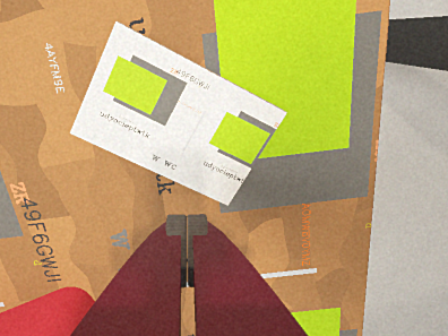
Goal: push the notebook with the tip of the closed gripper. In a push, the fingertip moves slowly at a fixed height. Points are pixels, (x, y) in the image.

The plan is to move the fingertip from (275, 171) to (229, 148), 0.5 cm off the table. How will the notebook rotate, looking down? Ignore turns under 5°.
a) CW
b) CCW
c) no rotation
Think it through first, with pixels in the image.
In the image, it goes mostly left.
The center of mass is at (177, 121).
The push's line passes through the center of mass.
Pushing left, through the center of mass, slides it with almost no turn.
Answer: c
